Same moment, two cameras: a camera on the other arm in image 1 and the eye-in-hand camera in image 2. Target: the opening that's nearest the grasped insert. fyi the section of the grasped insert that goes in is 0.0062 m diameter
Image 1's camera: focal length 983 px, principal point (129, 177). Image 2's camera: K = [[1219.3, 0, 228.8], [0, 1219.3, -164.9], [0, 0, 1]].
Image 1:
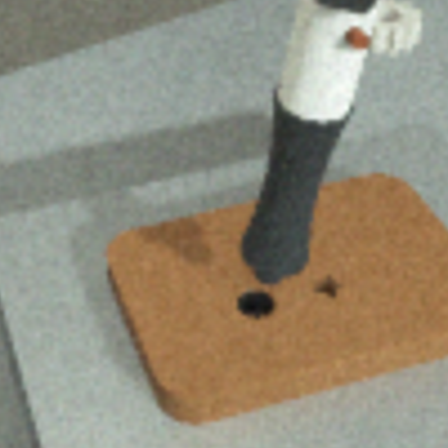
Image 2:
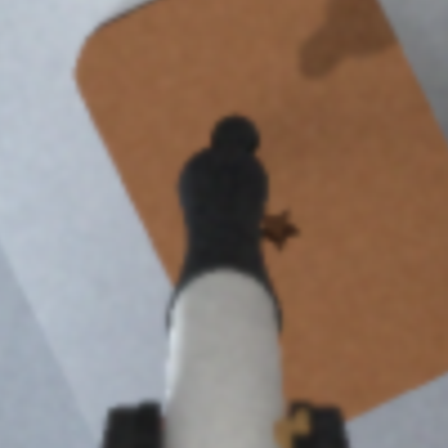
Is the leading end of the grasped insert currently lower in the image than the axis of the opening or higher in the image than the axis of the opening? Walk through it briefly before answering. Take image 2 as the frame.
Tip at (223, 171), opening at (235, 140)
Gap along the axis ≈ 10.7 mm
Pushed straight in, it lands at (221, 153)
Its miss has a component of 12.9 px toward the bottom of the picture
Scale that way ≈ 6.5 px/mm
Offset = 12.9 / 6.5 = 2.0 mm
Answer: lower
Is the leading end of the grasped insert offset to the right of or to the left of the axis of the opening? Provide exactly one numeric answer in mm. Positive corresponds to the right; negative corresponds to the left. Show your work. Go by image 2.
Tip at (223, 171), opening at (235, 140)
Gap along the axis ≈ 10.7 mm
Pushed straight in, it lands at (221, 153)
Its miss has a component of 13.0 px to the left
Scale that way ≈ 6.49 px/mm
Offset = 13.0 / 6.49 = 2.0 mm
Answer: -2.0
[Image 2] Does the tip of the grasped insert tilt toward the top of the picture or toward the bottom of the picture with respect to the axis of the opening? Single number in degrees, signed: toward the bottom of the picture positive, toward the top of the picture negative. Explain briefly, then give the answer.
Tip at (223, 171)
50 mm back along its center line: (224, 360)
If it were straight, that would be at (232, 300)
The difference has a component of 61.7 px toward the bottom of the picture
At about 9.61 px/mm, that's 61.7 / 9.61 = 6.4 mm
Its rear end leans asin(6.4 / 50) = 7° that way, so its tip points toward the top of the picture
Answer: -7
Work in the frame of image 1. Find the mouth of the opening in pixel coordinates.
(255, 304)
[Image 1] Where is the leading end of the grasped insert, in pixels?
(268, 273)
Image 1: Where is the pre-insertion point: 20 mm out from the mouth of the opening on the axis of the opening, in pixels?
(260, 230)
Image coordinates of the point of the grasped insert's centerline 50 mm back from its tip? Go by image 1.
(324, 57)
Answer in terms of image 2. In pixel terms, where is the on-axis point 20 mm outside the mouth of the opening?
(239, 175)
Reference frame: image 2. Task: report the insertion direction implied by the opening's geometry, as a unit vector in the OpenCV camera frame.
[-0.02, 0.01, 1.00]
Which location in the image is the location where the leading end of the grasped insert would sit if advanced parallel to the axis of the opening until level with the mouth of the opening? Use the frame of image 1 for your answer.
(265, 312)
